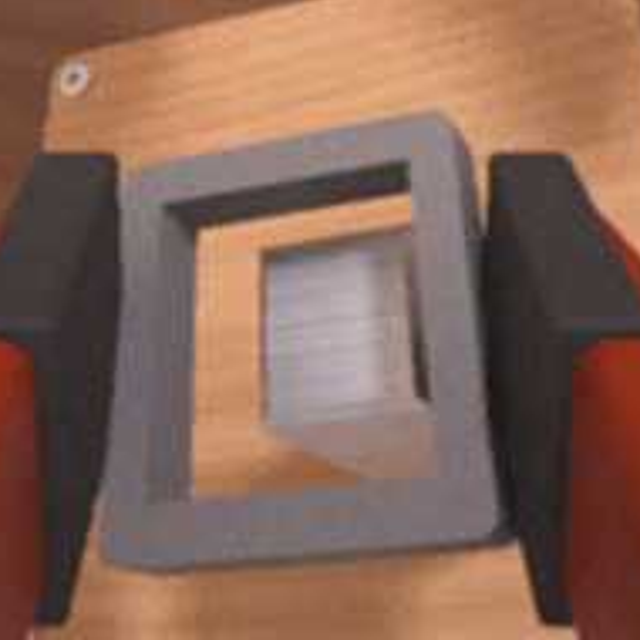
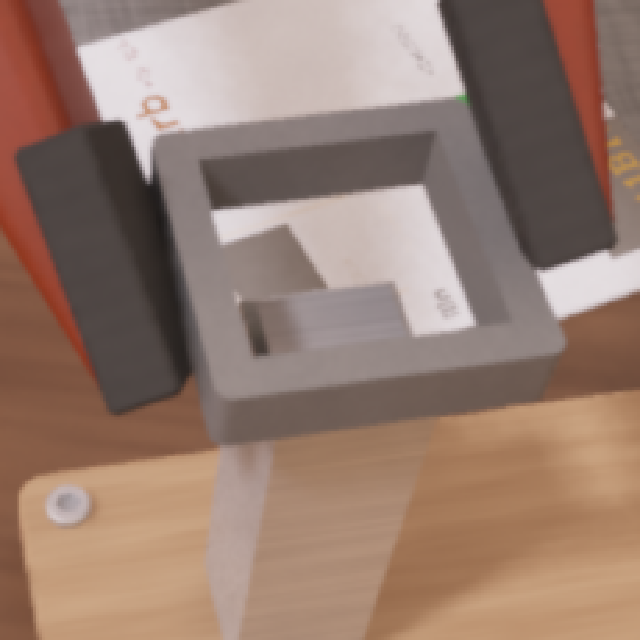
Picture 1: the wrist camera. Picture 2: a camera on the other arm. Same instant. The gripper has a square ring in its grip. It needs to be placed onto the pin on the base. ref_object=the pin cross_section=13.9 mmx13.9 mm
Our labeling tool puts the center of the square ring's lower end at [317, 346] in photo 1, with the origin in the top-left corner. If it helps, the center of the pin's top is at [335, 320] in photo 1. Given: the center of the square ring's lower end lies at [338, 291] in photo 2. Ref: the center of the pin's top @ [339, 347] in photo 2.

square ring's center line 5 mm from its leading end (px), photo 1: [292, 330]
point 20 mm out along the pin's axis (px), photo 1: [228, 244]
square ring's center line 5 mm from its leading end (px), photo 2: [346, 252]
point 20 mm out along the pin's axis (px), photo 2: [376, 185]
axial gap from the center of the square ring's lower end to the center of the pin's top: 4.0 mm
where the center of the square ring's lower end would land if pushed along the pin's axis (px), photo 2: [331, 320]
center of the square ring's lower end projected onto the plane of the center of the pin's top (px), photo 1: [336, 358]

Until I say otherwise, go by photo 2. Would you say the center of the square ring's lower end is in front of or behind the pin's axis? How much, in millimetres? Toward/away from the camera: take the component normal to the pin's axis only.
2.6 mm behind

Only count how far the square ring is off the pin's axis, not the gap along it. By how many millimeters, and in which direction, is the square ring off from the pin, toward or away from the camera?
2.6 mm away from the camera
